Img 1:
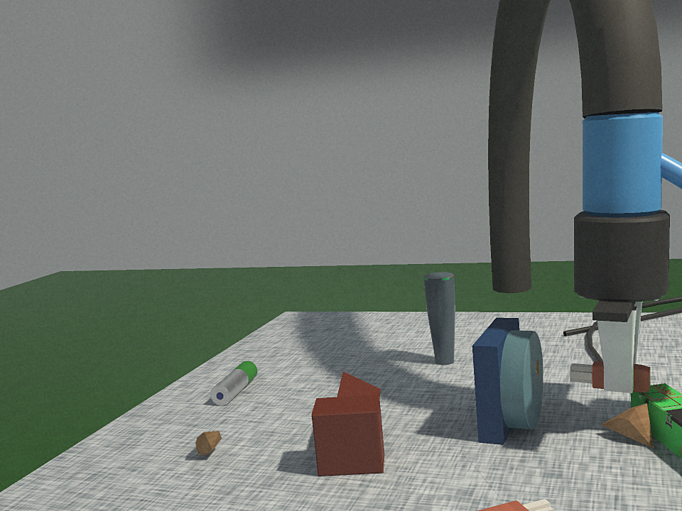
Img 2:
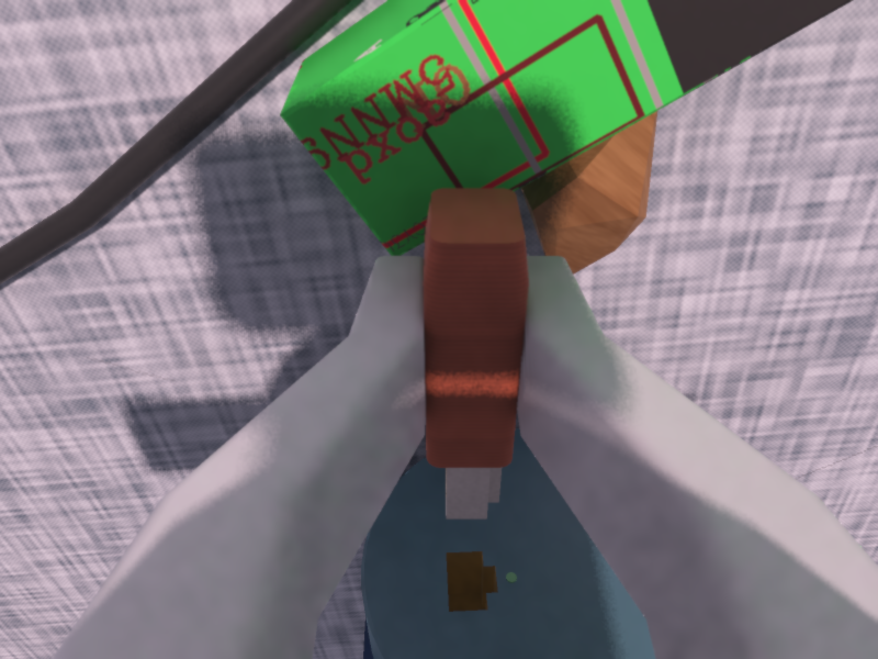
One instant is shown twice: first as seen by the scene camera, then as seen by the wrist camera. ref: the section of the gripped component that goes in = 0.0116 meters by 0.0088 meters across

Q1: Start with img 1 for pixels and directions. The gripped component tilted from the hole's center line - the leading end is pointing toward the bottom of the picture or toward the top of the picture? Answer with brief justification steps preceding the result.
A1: Leading end at (571, 372)
50 mm back along its center line: (646, 378)
If it were straight, that would be at (646, 376)
The difference has a component of 2.6 px toward the bottom of the picture
At about 1.47 px/mm, that's 2.6 / 1.47 = 1.8 mm
Its rear end leans asin(1.8 / 50) = 2° that way, so its leading end points toward the top of the picture
Final answer: Up
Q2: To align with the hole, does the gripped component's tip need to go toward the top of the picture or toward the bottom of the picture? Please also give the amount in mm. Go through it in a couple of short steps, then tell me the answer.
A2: Leading end at (571, 372), hole at (537, 367)
Gap along the axis ≈ 23.4 mm
Pushed straight in, it lands at (538, 370)
Its miss has a component of 3.0 px toward the bottom of the picture
Scale that way ≈ 1.39 px/mm
Offset = 3.0 / 1.39 = 2.2 mm
Final answer: Up, 2.2 mm
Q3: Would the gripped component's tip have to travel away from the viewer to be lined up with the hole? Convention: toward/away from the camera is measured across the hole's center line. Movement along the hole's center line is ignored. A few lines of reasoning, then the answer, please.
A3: Img 1: leading end at (571, 372), hole at (537, 367)
Img 2: leading end at (465, 491), hole at (466, 580)
Let g be the gap along the axis, d the offset away from img 1's camera, and s the offset downward in img 1
s ≈ 2.2 mm
In img 1 it looks 23.1 mm out along the axis: 0.98 g + 0.18 d = 23.1
In img 2 it looks -0.2 mm across the axis (right is positive): -0.96 d + 0.27 s = -0.2
Solving: g = 23.4 mm, d = 0.8 mm
Final answer: No
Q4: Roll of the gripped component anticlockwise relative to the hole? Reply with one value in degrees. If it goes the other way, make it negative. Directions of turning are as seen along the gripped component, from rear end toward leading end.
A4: -2
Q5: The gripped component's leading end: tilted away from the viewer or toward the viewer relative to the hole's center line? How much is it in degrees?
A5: Away, 1°
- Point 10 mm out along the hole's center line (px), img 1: (552, 368)
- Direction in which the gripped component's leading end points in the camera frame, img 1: [-0.90, -0.02, 0.44]
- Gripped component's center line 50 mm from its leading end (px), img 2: (475, 228)
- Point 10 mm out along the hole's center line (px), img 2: (466, 549)
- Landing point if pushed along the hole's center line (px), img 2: (465, 569)
